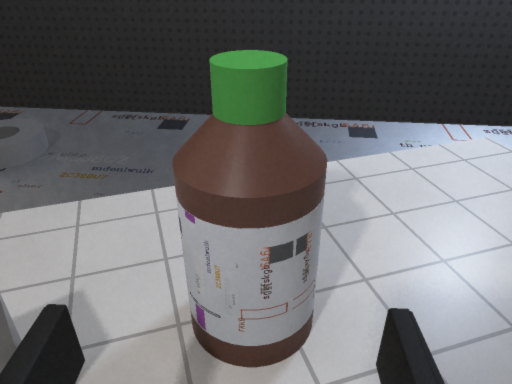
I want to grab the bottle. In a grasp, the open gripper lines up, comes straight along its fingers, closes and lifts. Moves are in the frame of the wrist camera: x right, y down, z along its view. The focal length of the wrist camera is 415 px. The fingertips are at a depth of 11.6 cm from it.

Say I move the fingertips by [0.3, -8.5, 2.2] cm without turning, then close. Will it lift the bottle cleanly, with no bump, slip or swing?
No.

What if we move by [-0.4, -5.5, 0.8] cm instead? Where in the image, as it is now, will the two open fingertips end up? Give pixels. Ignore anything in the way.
[73, 140] and [358, 141]
